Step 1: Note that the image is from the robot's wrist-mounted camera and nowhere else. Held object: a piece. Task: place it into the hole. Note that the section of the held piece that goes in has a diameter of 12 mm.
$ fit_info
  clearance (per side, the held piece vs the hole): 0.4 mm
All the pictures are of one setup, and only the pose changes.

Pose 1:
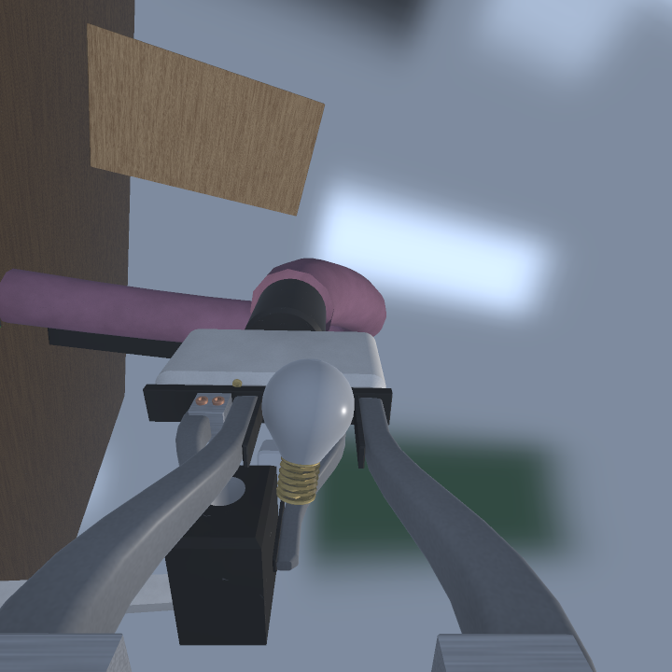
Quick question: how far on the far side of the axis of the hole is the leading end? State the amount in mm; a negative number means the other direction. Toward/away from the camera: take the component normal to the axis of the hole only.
-10
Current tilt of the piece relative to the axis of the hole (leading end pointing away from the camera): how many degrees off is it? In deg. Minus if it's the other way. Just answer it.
-15
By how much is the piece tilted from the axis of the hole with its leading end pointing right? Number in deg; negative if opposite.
-10
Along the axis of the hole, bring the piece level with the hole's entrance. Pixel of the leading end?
(295, 504)

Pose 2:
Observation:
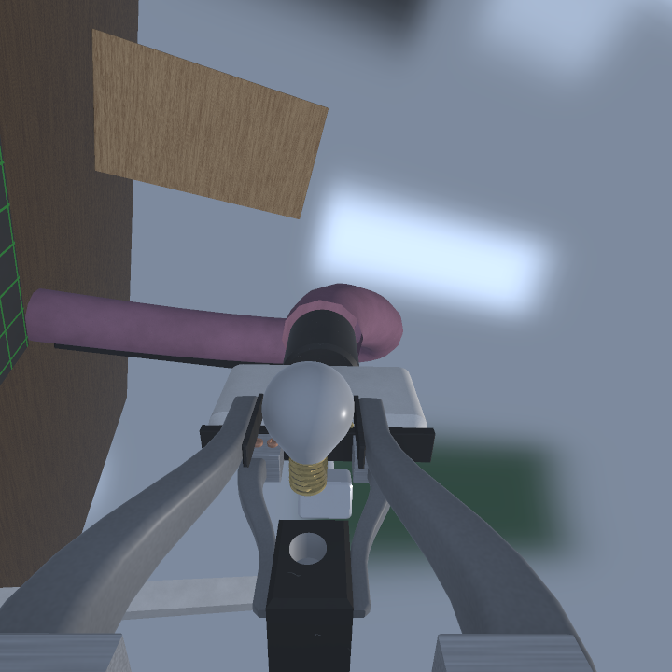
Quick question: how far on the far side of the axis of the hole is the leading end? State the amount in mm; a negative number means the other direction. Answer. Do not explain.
0
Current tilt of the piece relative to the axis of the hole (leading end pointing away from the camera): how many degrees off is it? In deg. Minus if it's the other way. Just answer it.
0
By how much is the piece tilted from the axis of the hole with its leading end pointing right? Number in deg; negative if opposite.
0
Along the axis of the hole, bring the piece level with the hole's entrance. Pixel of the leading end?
(308, 547)

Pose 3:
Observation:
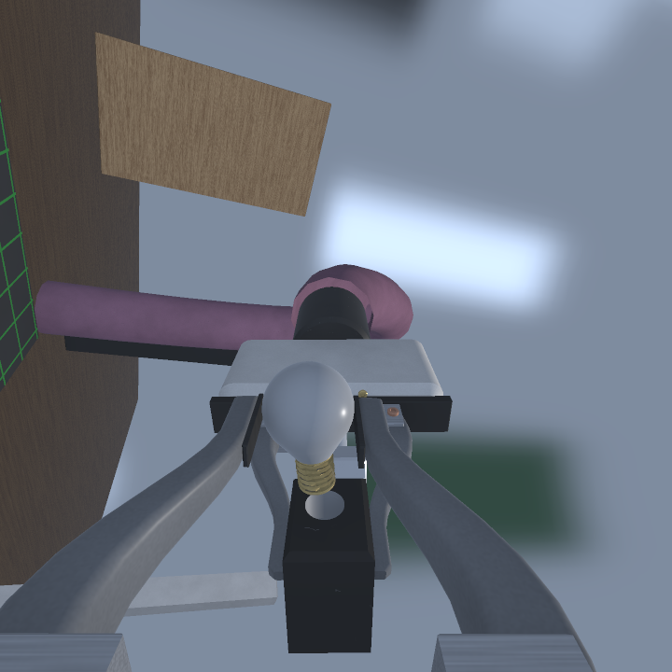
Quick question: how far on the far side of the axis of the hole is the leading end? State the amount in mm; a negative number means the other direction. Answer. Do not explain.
0
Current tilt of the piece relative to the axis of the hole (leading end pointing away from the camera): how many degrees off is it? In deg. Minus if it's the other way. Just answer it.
0
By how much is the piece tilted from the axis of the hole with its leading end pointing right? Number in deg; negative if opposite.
4
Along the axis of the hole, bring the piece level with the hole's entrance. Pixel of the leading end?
(317, 503)

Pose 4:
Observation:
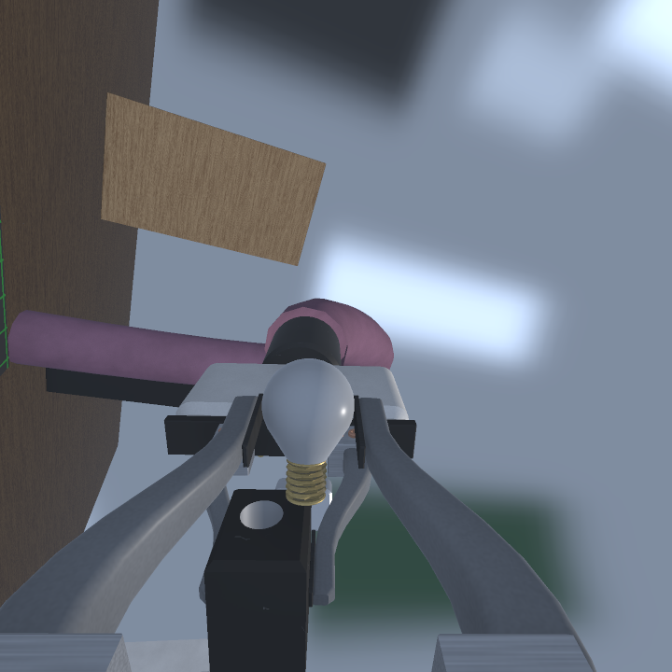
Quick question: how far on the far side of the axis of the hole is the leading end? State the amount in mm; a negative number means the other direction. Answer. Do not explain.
-2
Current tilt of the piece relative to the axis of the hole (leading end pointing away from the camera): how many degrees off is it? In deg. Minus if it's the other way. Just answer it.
-10
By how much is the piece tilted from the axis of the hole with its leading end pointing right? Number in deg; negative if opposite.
-2
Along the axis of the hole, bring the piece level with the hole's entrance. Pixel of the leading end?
(305, 516)

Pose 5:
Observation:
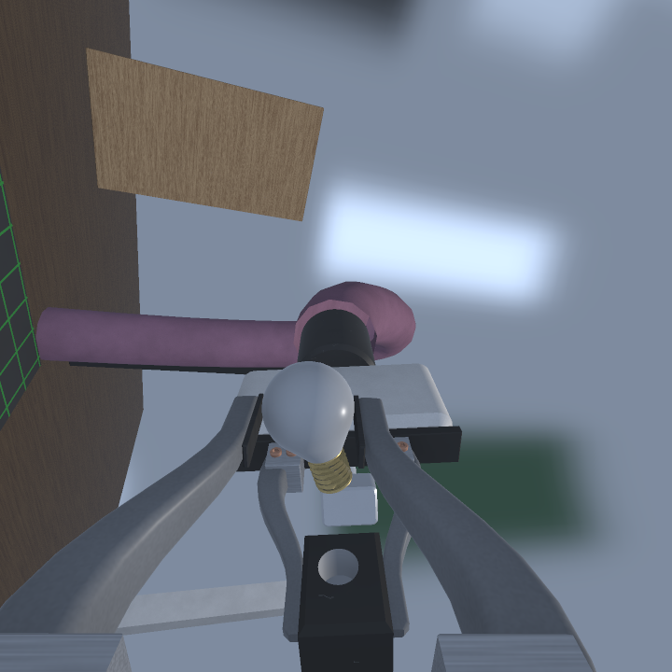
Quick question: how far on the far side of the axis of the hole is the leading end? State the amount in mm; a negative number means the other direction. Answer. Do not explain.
10
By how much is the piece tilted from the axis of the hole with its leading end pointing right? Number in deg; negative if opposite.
14
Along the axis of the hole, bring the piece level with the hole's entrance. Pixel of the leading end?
(337, 540)
